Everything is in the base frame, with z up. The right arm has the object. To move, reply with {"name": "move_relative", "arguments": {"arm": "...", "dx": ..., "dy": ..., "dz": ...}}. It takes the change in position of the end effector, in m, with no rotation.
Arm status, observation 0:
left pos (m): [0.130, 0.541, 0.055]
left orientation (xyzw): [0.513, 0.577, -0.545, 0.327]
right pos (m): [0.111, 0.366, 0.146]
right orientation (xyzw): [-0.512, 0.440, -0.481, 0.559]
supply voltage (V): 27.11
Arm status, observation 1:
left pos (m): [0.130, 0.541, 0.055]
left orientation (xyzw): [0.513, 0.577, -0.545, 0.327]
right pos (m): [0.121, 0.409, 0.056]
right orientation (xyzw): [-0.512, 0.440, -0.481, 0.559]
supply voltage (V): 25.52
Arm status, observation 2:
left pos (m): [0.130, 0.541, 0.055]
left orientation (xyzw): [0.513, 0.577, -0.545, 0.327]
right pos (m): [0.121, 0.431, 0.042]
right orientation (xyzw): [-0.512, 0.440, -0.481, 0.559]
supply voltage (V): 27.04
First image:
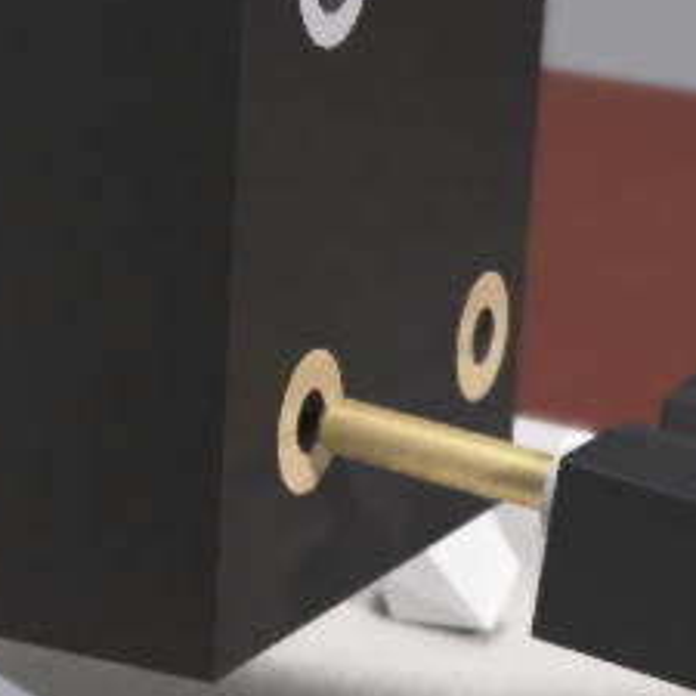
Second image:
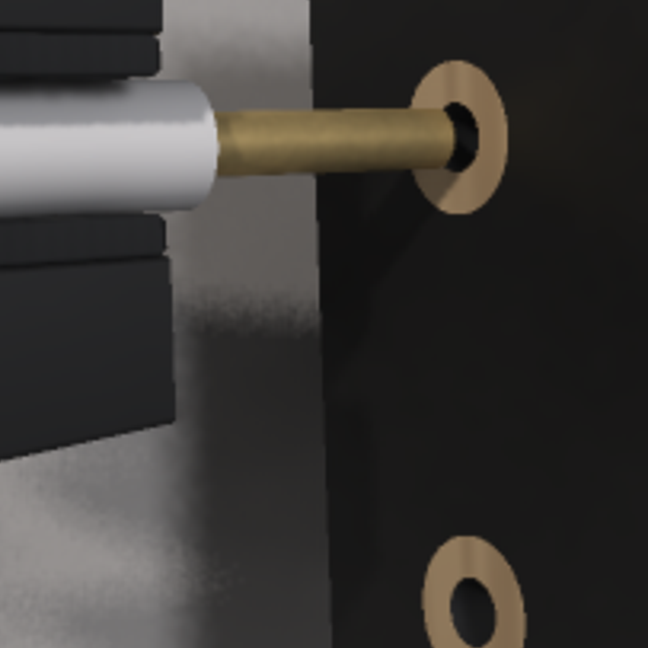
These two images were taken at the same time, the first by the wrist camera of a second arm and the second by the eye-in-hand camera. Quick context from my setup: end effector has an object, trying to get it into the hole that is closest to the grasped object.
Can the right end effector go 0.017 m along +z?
{"name": "move_relative", "arguments": {"arm": "right", "dx": 0.000, "dy": 0.000, "dz": 0.017}}
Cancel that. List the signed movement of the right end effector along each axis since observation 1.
[0.000, 0.022, -0.014]
